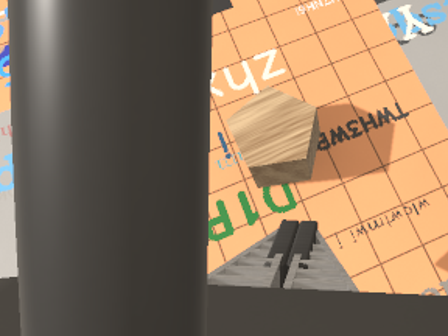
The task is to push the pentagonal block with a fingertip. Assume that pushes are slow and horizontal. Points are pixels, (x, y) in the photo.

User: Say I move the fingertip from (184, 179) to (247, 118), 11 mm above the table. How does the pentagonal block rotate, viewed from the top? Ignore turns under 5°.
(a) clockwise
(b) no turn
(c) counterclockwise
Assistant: a
